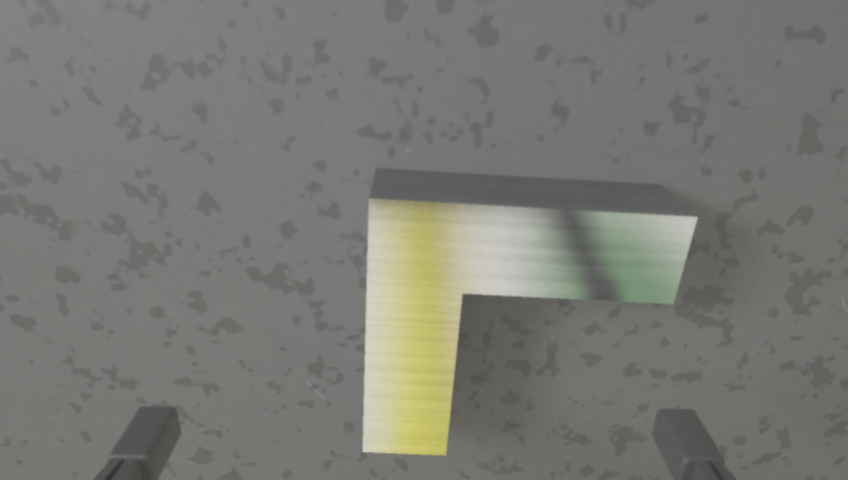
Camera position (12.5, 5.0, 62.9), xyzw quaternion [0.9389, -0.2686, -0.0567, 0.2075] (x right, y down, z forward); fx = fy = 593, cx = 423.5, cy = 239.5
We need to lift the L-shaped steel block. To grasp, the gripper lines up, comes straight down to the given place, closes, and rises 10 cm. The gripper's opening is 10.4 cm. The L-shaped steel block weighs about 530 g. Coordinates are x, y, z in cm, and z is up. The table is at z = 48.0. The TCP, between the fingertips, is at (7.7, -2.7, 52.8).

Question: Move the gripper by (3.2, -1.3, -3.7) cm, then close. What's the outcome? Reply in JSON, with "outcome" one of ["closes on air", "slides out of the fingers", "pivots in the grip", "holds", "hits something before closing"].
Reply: {"outcome": "holds"}

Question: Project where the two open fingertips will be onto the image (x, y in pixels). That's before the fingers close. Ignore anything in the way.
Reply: (350, 309) and (732, 311)

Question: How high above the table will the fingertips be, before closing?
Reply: 1.1 cm
